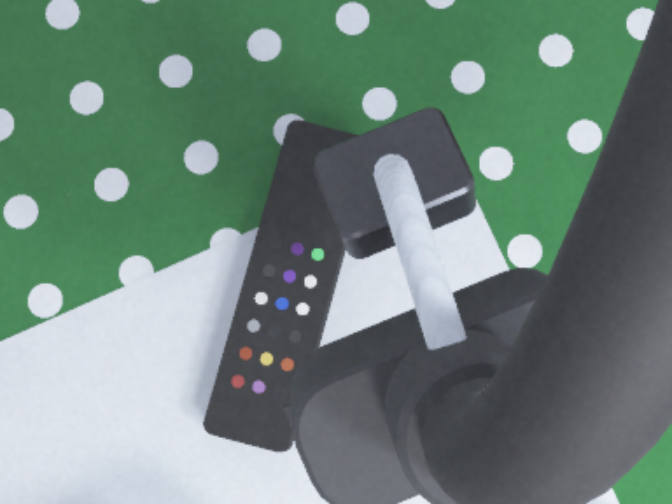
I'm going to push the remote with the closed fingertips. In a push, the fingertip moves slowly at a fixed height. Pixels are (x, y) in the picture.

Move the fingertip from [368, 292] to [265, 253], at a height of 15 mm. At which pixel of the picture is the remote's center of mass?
[289, 285]

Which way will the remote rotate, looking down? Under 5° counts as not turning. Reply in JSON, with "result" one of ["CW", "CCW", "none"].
{"result": "CCW"}
